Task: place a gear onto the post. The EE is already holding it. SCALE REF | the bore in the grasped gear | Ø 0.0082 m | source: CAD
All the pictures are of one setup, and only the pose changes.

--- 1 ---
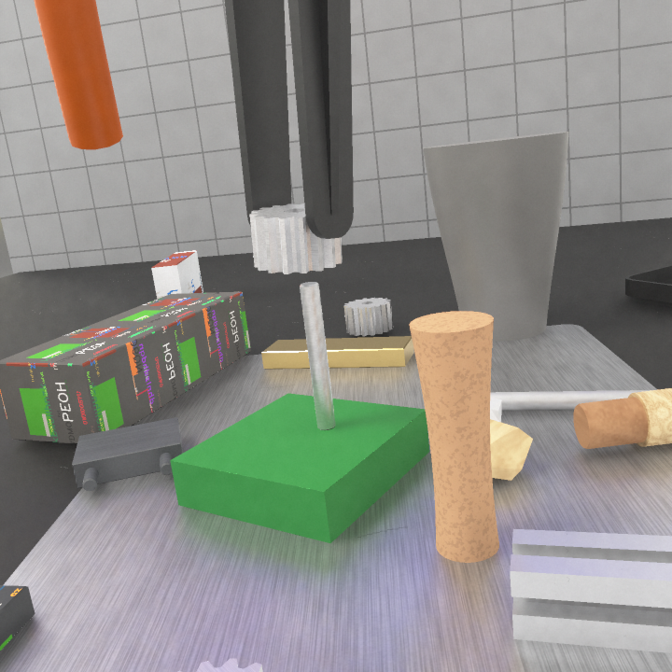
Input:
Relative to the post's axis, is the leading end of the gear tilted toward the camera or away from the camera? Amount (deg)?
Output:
away, 5°

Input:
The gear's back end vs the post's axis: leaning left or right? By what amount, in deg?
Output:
right, 3°
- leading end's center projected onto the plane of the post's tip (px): (301, 285)

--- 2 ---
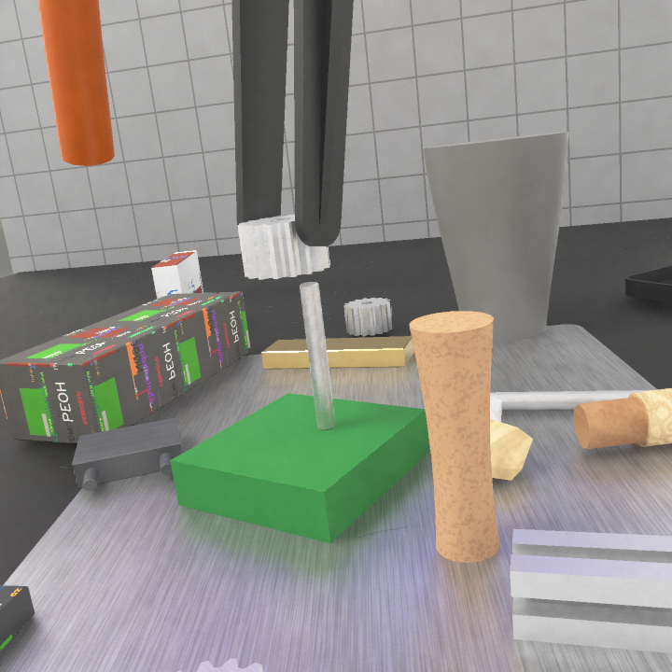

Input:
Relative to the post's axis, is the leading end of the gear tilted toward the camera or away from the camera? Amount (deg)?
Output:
0°

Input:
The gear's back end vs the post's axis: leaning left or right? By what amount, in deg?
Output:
0°
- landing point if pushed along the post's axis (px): (289, 283)

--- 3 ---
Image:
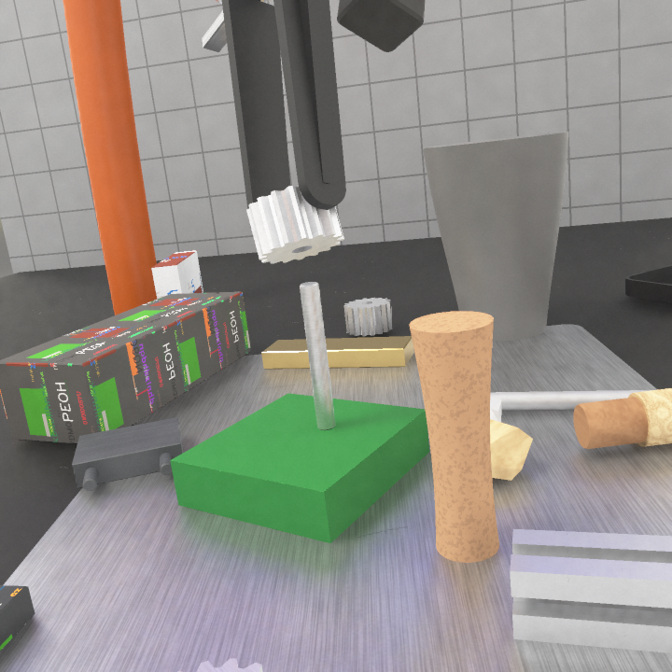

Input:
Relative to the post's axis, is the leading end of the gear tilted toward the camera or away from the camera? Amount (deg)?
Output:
toward, 21°

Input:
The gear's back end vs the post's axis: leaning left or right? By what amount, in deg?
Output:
left, 8°
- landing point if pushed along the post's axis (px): (306, 283)

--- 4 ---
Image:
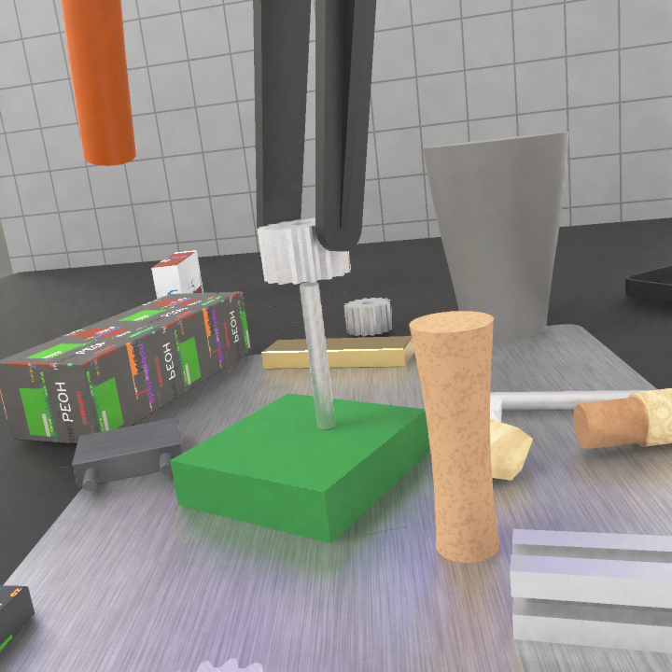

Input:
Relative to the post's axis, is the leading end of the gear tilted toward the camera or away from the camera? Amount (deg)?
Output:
0°

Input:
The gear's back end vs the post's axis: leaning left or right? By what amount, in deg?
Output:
0°
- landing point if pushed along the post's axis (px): (308, 283)

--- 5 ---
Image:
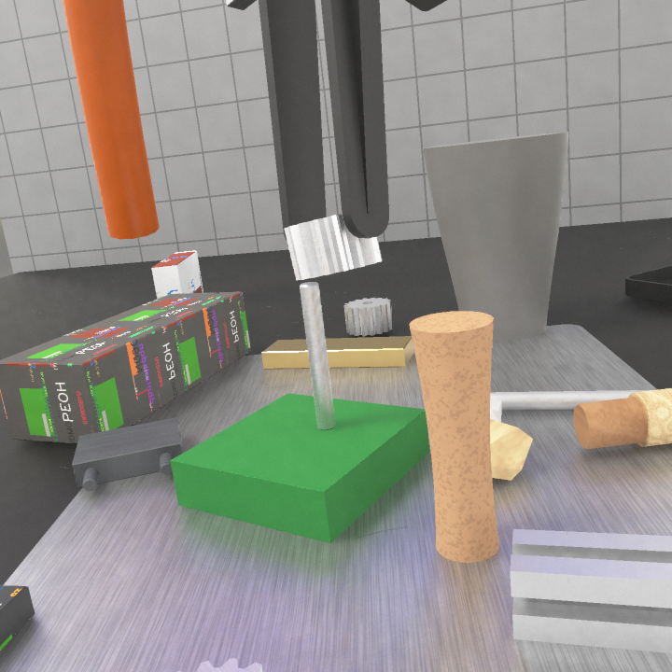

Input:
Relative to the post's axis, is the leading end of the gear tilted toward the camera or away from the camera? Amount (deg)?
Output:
toward, 7°

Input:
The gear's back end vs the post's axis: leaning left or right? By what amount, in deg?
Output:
left, 6°
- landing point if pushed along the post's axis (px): (340, 281)

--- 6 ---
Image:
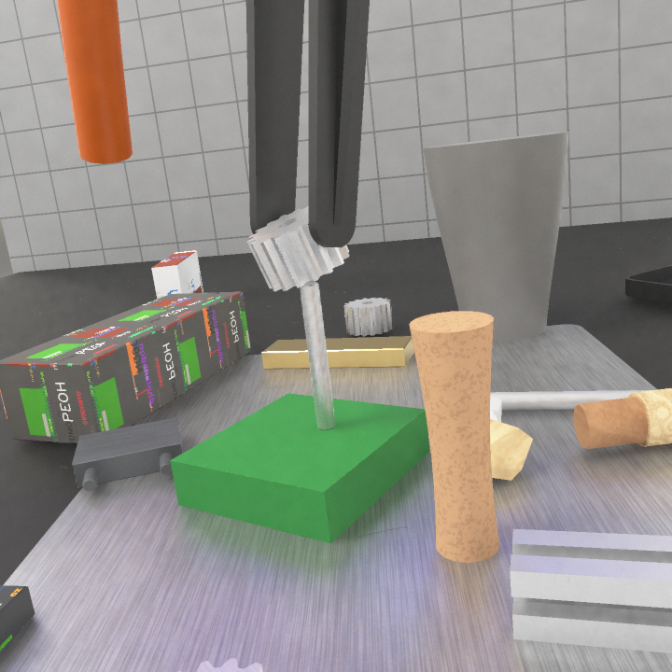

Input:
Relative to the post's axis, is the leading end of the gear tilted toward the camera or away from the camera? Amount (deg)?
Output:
away, 7°

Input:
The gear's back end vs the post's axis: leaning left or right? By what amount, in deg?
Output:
left, 17°
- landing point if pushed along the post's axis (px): (310, 283)

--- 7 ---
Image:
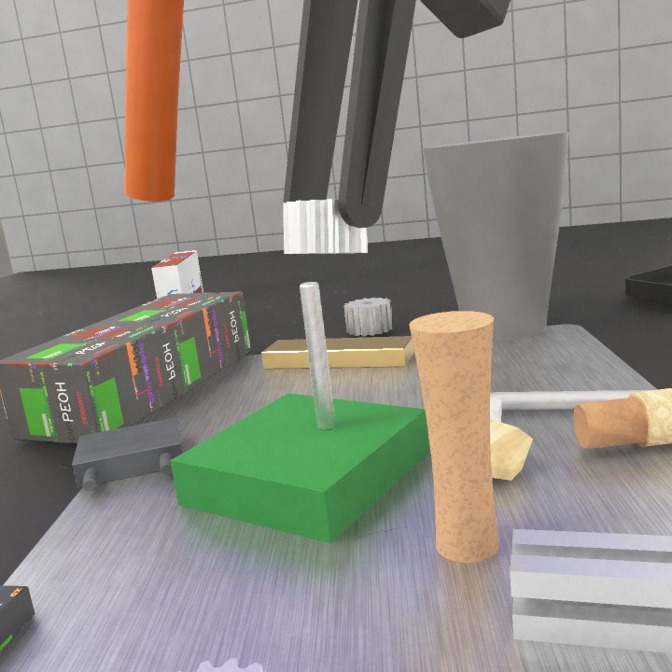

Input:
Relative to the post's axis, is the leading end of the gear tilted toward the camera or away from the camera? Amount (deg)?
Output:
toward, 9°

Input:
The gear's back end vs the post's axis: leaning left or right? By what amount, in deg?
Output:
right, 6°
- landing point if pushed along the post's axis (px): (328, 275)

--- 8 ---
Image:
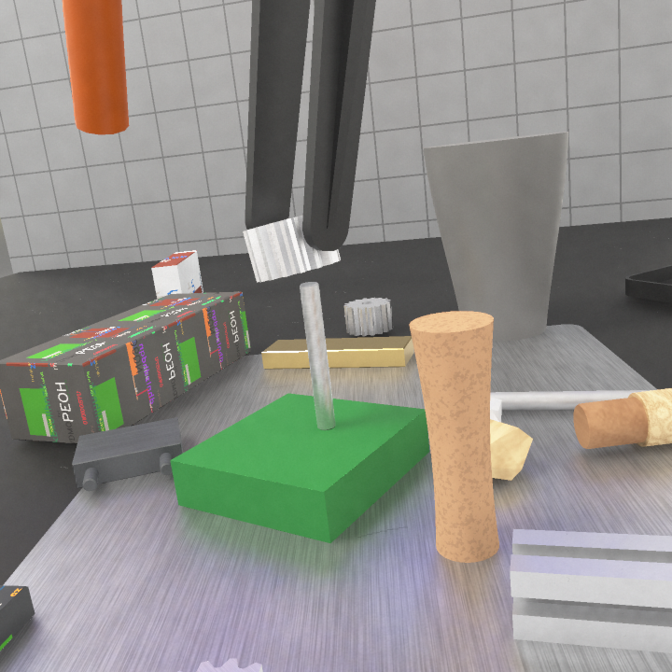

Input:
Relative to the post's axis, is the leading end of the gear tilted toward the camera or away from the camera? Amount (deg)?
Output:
toward, 6°

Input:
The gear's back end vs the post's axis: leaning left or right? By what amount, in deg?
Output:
left, 8°
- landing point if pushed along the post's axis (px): (300, 283)
